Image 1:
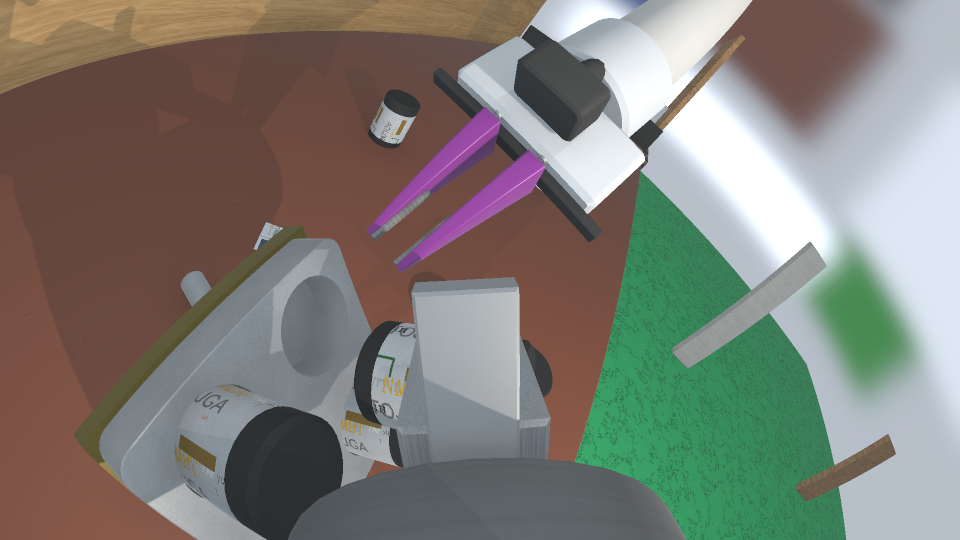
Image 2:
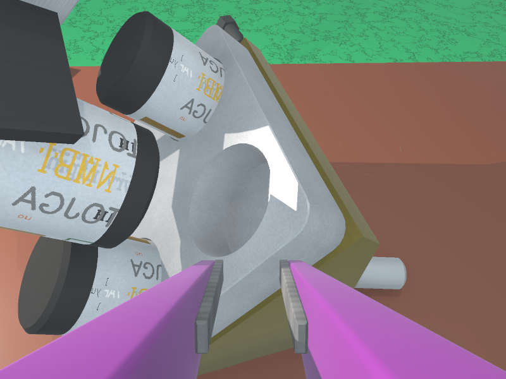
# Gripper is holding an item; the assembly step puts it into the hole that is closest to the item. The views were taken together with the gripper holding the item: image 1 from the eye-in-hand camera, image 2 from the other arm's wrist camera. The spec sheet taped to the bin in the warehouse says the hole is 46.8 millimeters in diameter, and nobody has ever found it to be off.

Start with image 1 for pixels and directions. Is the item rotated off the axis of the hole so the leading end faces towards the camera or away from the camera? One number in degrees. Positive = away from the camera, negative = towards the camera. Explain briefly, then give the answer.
If it were straight, the item would be seen about 59° from end-on
It's seen about 60° from end-on
Its back end leans 60 - 59 = 1° away from the camera, so its leading end points towards the camera
=> -1
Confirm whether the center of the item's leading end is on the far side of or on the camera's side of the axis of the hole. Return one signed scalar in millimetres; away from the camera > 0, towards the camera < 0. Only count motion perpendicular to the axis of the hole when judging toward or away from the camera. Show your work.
Image 1: leading end at (381, 371), hole at (317, 326)
Image 2: leading end at (128, 188), hole at (226, 198)
Let g be the gap along the axis, d the offset away from image 1's camera, and s the offset downward in image 1
s ≈ 14.6 mm
In image 1 it looks 29.7 mm out along the axis: 0.75 g + 0.66 d - 0.03 s = 29.7
In image 2 it looks 9.6 mm across the axis (down is positive): 1.0 d + 0.06 s = 9.6
Solving: g = 32.5 mm, d = 8.7 mm
=> 8.7
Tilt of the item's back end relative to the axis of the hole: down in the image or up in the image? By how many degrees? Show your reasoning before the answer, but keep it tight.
Leading end at (381, 371)
10 mm back along its center line: (401, 375)
If it were straight, that would be at (401, 374)
The difference has a component of 0.9 px down in the image
At about 2.35 px/mm, that's 0.9 / 2.35 = 0.4 mm
Its back end leans asin(0.4 / 10) = 2° that way, so its leading end points up in the image
=> 2 degrees down
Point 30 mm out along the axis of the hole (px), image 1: (370, 334)
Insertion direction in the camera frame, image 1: [-0.95, -0.04, 0.31]
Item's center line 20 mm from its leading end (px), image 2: (72, 170)
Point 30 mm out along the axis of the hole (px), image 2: (162, 173)
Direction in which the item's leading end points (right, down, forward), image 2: [0.71, 0.29, 0.64]
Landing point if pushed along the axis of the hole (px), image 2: (198, 211)
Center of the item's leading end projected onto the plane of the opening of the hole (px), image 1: (324, 359)
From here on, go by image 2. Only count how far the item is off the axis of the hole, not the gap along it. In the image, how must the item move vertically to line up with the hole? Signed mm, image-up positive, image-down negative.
+9.0 mm
